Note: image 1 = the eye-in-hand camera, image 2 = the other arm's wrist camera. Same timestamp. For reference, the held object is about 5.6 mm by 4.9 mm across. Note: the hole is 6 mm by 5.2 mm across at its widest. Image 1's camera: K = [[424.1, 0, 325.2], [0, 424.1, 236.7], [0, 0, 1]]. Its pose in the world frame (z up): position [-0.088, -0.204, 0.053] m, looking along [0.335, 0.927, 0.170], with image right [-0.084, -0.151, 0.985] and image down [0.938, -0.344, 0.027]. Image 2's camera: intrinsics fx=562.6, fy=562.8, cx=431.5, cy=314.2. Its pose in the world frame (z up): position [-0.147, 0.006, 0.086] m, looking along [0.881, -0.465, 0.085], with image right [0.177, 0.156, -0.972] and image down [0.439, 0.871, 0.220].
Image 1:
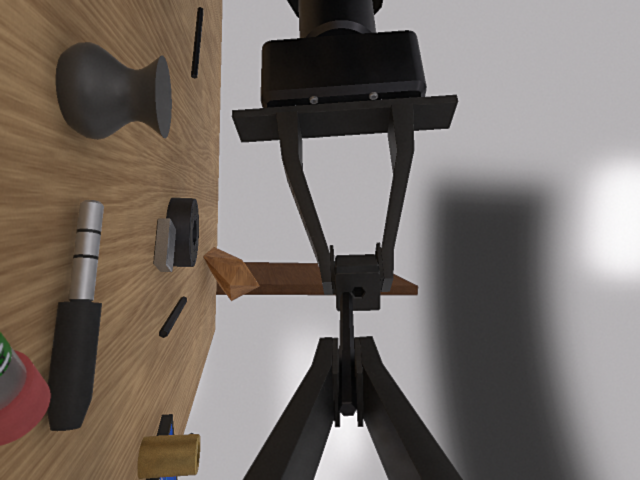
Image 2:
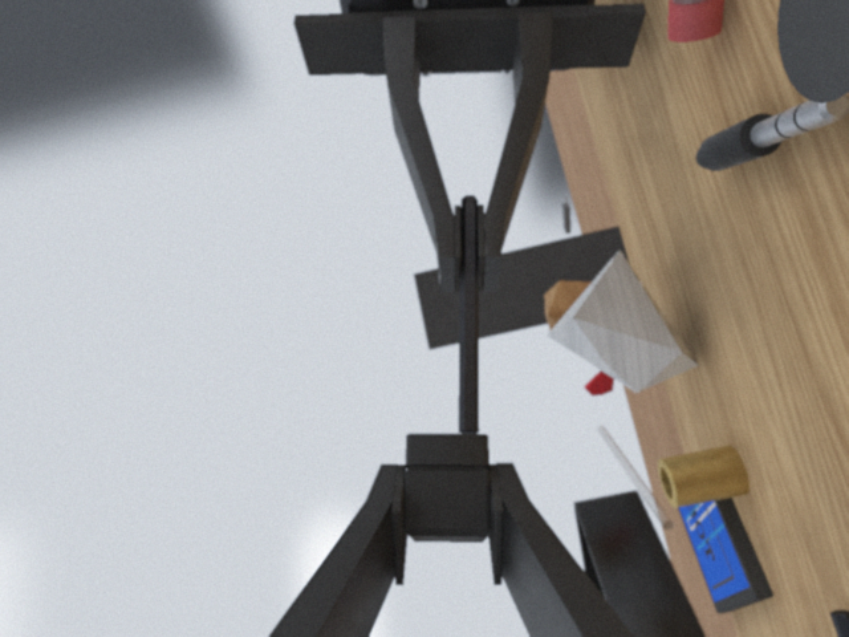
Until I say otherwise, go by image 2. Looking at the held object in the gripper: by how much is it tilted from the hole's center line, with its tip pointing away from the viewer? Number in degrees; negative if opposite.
+2
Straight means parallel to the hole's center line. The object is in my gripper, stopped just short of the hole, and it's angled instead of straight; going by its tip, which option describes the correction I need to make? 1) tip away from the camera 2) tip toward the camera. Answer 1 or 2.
2
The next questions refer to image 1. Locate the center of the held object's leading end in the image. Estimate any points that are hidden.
[346, 296]
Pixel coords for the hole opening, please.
[358, 292]
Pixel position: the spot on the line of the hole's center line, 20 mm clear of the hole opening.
[360, 314]
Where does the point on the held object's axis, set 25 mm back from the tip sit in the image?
[346, 323]
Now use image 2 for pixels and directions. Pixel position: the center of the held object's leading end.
[468, 433]
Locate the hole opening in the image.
[448, 442]
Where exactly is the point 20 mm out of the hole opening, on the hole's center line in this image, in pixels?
[448, 371]
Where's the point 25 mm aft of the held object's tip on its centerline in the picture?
[469, 345]
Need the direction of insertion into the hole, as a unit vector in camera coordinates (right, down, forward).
[-0.02, 0.90, -0.44]
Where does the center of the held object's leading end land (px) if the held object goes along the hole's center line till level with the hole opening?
[468, 443]
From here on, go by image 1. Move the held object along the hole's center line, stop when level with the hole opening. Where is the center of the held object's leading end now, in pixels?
[346, 293]
